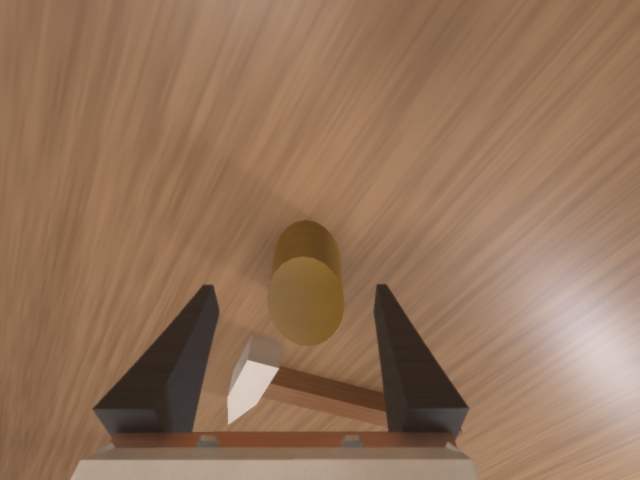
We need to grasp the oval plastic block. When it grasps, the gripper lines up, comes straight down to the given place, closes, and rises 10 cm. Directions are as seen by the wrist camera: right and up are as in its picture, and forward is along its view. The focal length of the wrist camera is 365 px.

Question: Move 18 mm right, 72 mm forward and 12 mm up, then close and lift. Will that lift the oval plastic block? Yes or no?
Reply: No
